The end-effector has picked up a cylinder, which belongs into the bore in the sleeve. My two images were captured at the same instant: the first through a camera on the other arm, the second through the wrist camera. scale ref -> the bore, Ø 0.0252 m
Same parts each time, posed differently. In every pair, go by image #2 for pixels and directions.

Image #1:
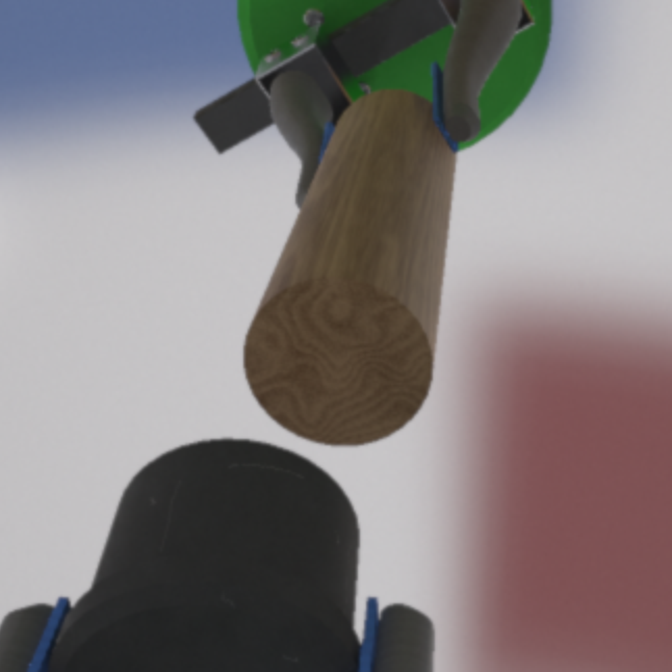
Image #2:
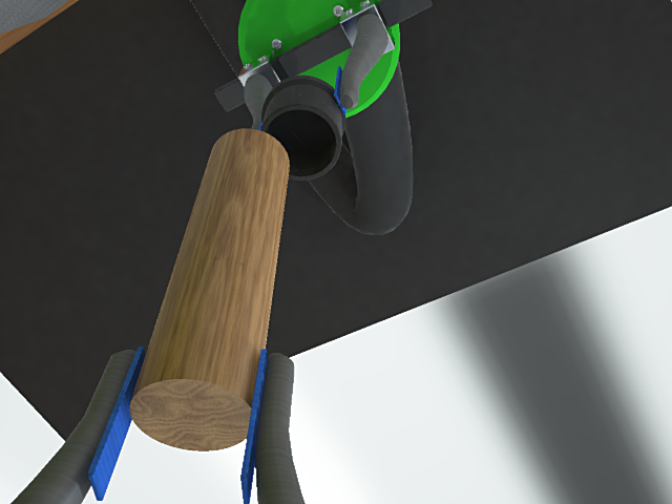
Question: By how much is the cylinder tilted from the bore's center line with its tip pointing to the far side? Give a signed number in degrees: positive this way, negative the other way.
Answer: -6.3
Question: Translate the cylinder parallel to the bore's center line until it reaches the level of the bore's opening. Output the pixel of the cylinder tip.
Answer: [258, 135]

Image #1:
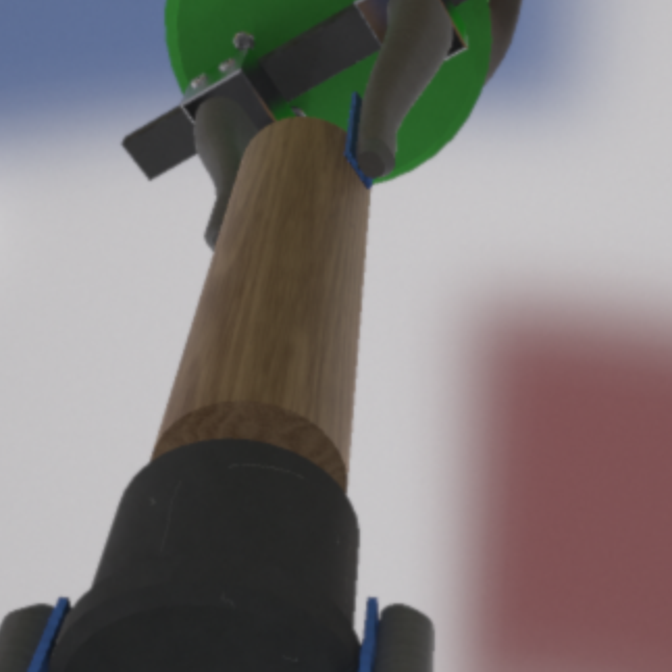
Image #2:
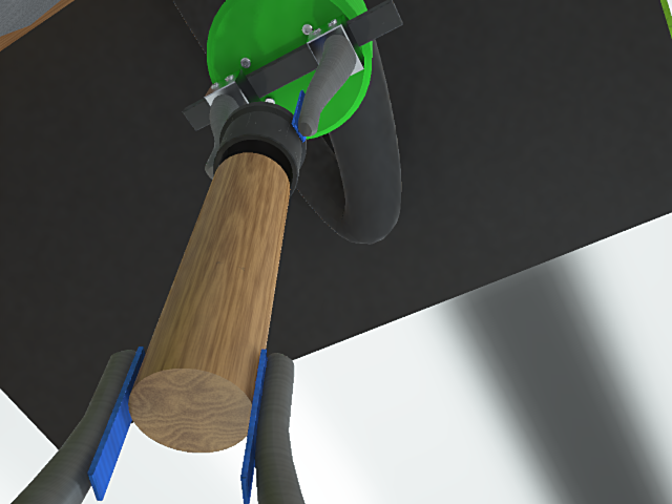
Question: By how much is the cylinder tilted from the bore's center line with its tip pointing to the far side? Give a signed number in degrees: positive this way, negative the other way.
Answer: 0.1
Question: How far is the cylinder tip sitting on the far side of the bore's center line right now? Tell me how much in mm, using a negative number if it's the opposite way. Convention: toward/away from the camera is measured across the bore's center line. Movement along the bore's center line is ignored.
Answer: -0.1
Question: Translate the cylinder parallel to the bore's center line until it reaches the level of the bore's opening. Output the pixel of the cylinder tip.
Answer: [255, 173]

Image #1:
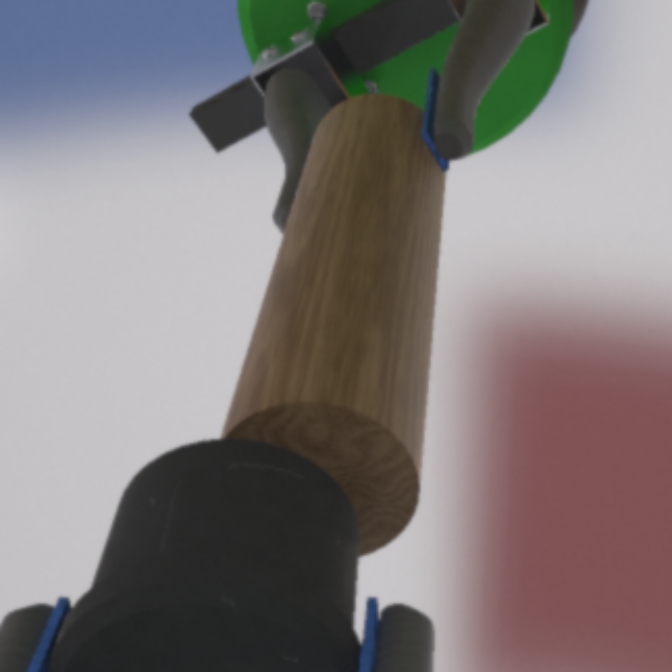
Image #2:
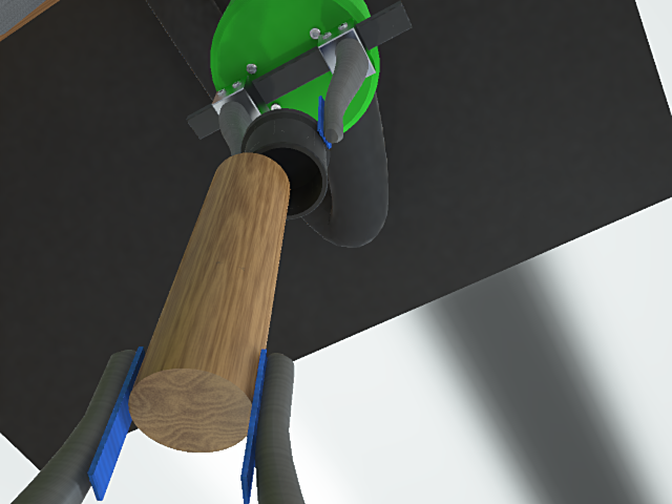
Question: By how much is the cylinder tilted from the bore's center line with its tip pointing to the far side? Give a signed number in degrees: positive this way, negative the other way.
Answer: -0.7
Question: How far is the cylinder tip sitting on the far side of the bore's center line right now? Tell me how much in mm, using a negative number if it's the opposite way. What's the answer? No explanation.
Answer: 1.7
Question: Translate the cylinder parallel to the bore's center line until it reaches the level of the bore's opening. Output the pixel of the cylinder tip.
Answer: [252, 183]

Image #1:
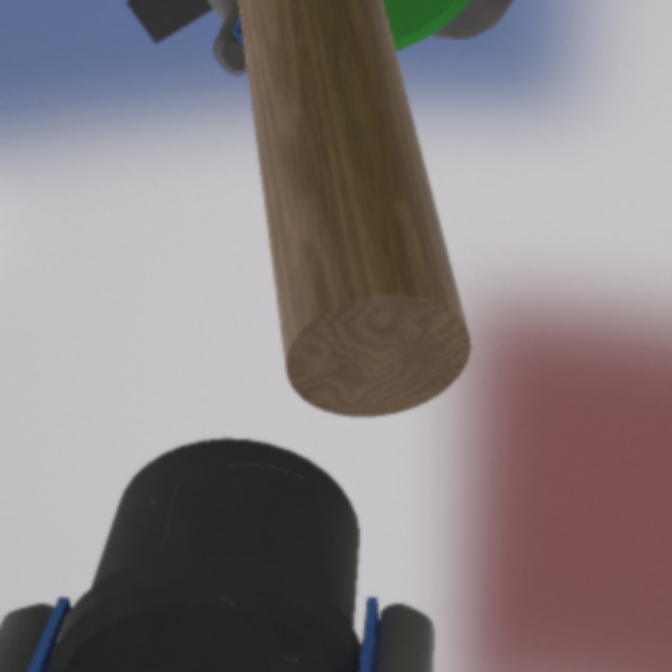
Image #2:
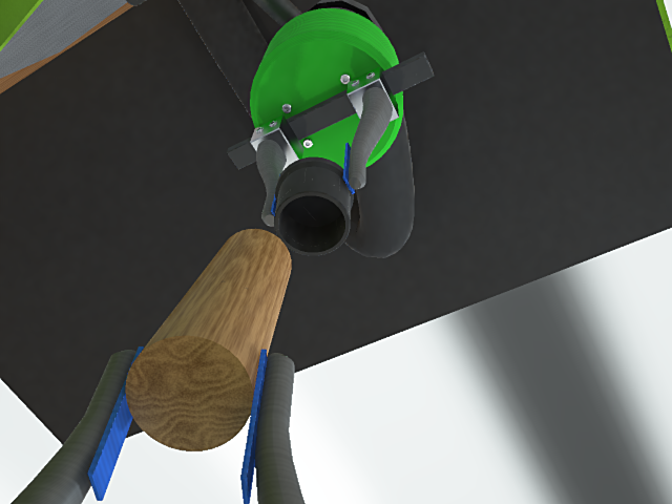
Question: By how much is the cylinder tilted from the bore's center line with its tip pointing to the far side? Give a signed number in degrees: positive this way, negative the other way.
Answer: 19.5
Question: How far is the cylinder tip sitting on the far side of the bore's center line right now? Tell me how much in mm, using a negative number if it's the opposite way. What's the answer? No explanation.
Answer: 3.4
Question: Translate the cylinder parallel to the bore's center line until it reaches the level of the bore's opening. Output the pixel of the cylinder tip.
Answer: [263, 225]

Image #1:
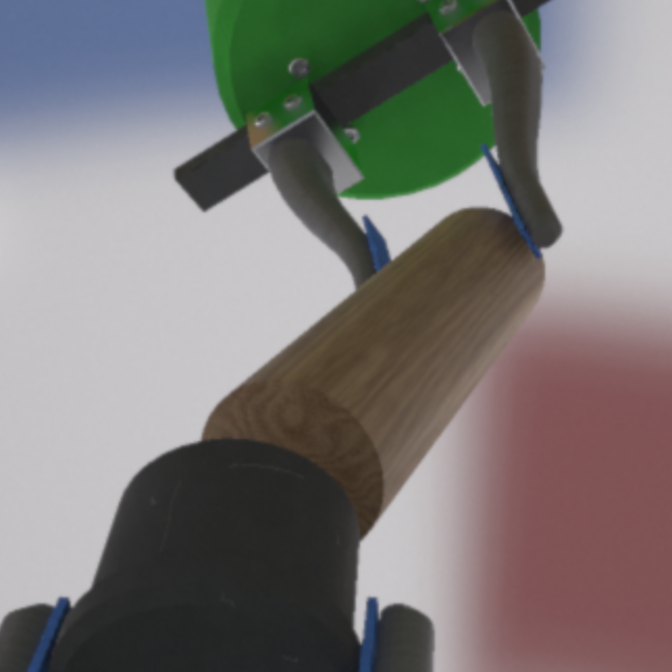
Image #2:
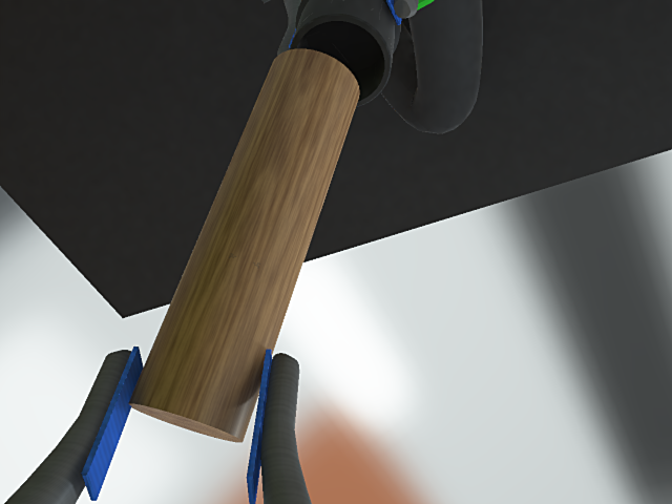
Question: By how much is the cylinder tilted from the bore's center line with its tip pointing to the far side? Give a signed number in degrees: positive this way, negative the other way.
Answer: -20.4
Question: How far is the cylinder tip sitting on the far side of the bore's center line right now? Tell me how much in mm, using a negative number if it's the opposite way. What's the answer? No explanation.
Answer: 2.2
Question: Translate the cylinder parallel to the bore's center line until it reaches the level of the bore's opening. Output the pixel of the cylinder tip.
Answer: [319, 66]

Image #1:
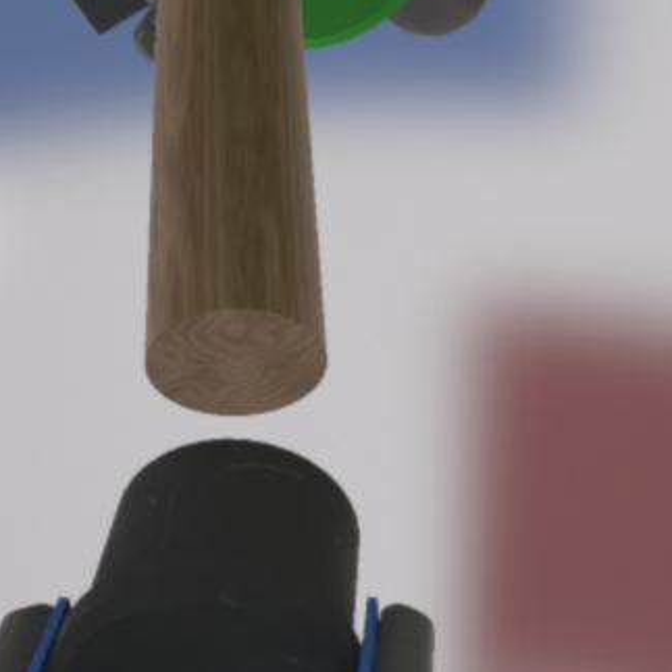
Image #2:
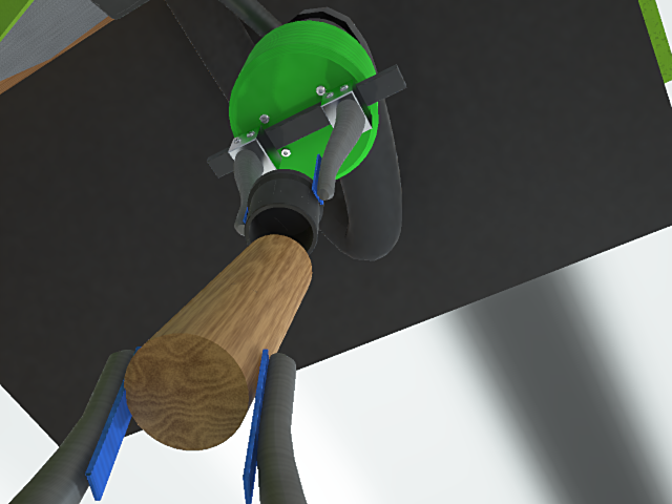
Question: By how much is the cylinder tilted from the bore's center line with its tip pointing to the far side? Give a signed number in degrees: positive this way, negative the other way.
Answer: 20.1
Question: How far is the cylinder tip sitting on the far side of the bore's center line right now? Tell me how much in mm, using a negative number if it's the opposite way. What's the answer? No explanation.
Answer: -5.6
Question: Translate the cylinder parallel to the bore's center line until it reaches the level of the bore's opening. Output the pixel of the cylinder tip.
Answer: [283, 223]
